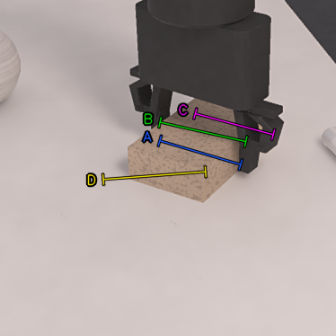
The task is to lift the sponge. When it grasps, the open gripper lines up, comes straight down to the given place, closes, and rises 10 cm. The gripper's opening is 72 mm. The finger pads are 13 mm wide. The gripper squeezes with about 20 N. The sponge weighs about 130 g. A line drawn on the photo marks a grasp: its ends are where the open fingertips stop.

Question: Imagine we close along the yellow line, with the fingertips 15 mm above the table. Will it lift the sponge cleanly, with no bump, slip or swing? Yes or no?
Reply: No
